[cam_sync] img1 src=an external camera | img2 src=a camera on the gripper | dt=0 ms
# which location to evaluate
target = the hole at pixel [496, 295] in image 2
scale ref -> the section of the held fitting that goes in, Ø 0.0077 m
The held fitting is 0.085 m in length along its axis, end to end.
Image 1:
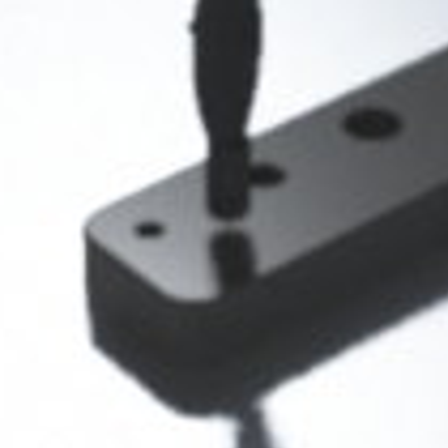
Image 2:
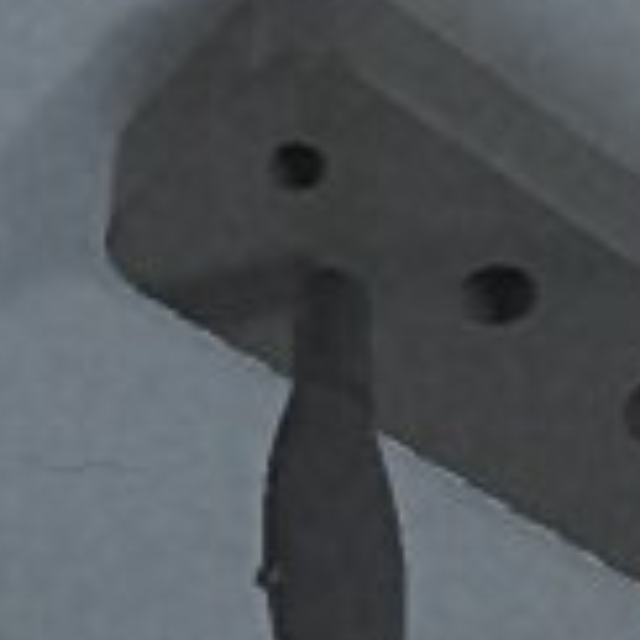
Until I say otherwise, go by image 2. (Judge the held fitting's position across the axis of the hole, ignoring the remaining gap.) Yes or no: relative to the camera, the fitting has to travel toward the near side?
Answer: No
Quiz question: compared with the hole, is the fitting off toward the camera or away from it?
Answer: Toward it
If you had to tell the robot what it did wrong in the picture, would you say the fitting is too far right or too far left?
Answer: I'd say it's too far left.
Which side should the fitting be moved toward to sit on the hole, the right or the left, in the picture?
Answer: right
